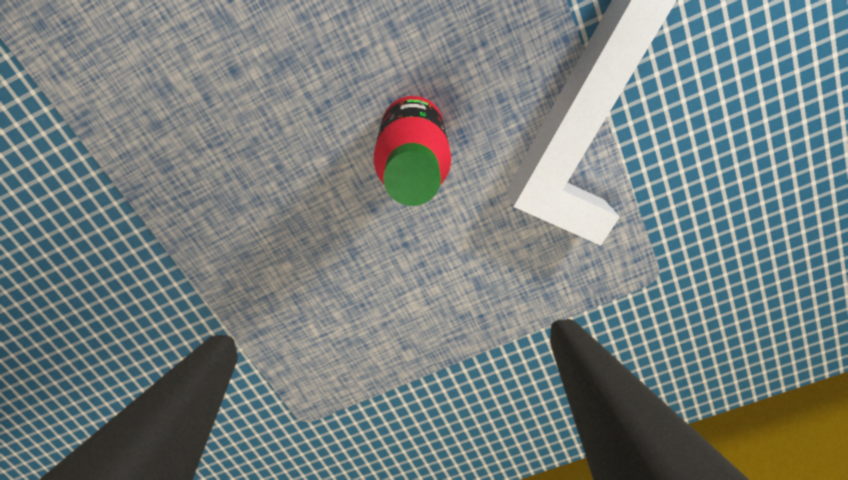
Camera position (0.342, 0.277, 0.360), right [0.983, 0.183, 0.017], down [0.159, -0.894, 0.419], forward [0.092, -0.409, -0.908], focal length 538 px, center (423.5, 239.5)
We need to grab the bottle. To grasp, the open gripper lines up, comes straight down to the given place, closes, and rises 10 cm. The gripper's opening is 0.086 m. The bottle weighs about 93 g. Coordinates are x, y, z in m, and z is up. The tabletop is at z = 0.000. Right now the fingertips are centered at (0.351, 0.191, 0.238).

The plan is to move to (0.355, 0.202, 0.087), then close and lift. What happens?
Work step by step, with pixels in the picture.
Open fingertips: (332, 156) and (497, 149)
Their height above the table: 0.087 m
Way in: clear.
The fingers overlap it by 0.023 m from their tips.
Width at the pads: 0.030 m
Once gripped, the pads press on it about 30° from head-on.
Weight: about 93 g
Center of mass: (412, 146), 0.007 m horizontally from the middle of where it's gripped
The pads can hold that.
Answer: It's held firmly, and lifts cleanly.
